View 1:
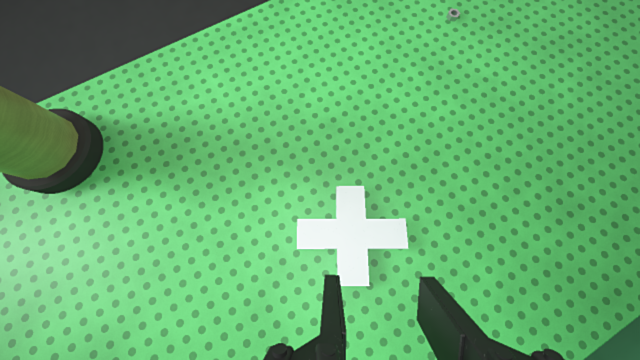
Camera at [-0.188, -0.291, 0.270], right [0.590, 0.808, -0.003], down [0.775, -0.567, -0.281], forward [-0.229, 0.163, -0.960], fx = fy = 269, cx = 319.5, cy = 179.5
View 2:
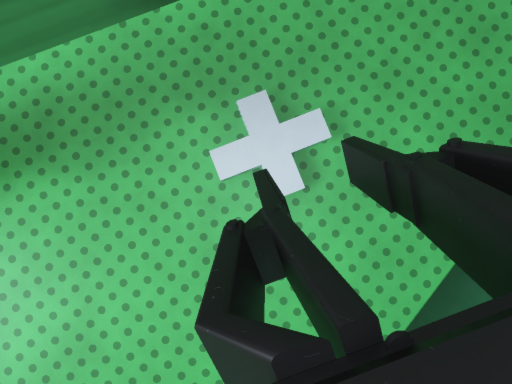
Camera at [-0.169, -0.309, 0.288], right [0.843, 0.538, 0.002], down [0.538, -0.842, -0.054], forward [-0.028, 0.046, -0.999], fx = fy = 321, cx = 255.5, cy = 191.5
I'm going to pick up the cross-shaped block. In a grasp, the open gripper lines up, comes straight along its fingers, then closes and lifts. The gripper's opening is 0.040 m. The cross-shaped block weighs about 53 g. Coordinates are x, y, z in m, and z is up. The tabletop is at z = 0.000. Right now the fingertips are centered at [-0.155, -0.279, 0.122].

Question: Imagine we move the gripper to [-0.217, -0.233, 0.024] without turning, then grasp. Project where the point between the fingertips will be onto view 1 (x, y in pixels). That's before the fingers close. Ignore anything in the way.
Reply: [352, 194]

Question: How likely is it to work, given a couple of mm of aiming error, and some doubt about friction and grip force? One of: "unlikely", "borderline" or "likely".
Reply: unlikely

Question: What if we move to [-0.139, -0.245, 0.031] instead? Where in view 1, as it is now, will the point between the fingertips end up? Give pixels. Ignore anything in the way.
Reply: [399, 273]

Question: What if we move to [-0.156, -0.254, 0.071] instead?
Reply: [389, 263]

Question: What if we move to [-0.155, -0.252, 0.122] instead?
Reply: [417, 264]

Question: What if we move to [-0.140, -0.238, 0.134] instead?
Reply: [470, 273]
